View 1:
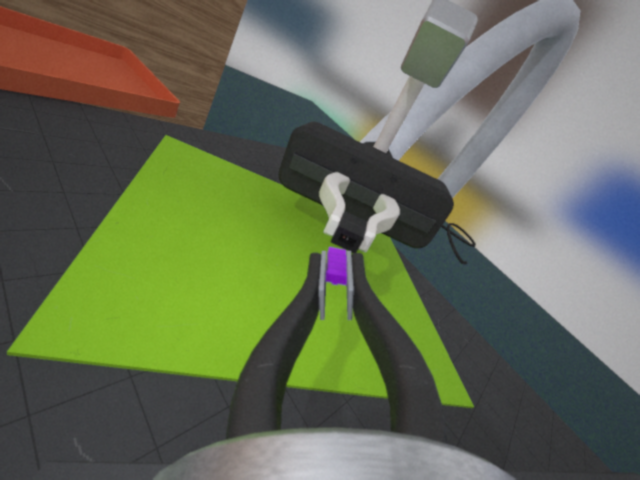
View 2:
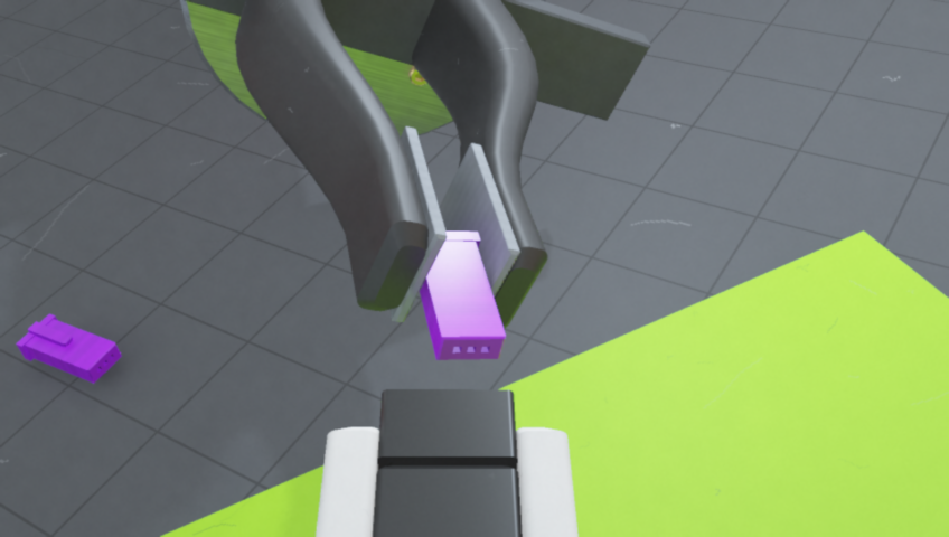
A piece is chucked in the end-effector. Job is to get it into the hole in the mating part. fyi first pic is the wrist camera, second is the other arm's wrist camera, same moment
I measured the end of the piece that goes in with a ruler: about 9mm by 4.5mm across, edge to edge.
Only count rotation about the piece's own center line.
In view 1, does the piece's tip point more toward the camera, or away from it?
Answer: away
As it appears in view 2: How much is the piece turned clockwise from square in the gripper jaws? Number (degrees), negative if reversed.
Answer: -13.0
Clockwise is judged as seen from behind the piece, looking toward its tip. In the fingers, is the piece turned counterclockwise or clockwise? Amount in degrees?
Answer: 13.0° clockwise
